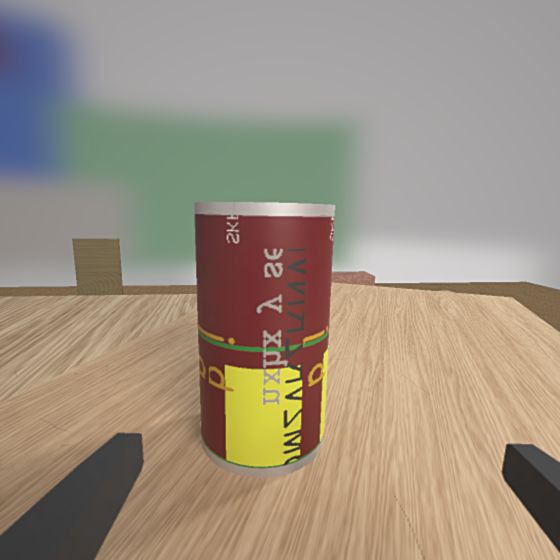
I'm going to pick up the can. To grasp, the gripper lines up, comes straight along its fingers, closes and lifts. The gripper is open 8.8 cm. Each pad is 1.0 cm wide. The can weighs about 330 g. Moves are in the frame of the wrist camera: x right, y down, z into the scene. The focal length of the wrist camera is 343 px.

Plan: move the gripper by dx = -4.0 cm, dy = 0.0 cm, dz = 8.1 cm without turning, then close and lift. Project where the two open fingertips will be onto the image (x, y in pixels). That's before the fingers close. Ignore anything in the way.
[127, 365] and [310, 370]

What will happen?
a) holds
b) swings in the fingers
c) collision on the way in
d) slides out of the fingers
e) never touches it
c

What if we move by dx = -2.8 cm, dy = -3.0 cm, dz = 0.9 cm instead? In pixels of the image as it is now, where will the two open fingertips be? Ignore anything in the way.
[52, 322] and [375, 330]

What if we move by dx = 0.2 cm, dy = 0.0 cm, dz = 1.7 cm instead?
[174, 421] and [473, 429]

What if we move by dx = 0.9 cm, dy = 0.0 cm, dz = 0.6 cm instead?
[187, 437] and [525, 446]

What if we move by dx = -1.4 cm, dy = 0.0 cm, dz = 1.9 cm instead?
[120, 416] and [413, 424]

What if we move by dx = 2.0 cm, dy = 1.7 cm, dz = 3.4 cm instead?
[240, 448] and [497, 455]
